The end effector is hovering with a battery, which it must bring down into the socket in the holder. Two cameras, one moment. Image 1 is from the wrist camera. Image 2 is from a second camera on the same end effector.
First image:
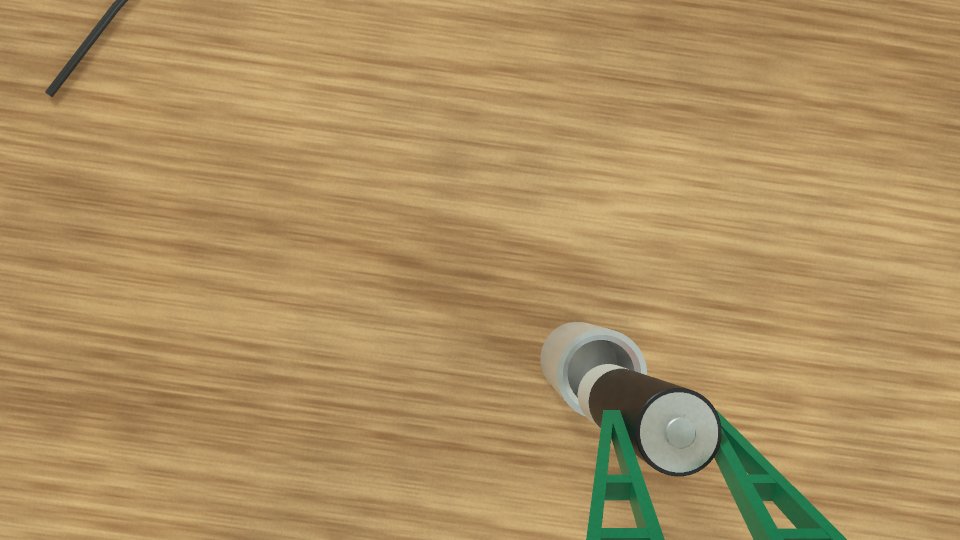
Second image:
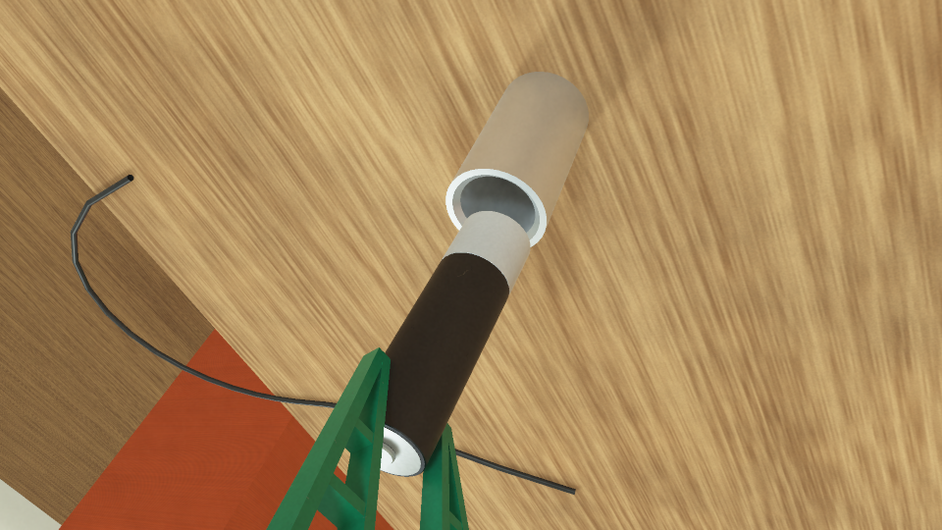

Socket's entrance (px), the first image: [602, 374]
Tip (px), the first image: [608, 395]
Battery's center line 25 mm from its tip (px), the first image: [629, 406]
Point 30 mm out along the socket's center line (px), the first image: [622, 386]
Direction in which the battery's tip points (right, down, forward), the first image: [-0.05, 0.05, 1.00]
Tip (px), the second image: [496, 239]
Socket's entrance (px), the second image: [495, 212]
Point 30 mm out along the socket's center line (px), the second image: [457, 289]
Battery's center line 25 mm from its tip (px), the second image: [459, 306]
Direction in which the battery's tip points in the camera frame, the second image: [0.36, -0.65, 0.67]
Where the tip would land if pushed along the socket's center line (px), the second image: [510, 209]
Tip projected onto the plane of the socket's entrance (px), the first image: [600, 389]
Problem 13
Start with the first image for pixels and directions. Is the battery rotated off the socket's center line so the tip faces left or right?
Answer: Left
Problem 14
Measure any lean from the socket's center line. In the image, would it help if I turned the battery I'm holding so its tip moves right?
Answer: Yes
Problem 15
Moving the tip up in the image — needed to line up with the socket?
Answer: Yes
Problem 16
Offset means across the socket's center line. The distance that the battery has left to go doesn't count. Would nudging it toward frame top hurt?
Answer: No
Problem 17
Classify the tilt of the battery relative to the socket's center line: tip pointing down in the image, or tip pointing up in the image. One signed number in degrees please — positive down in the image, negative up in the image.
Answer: 1
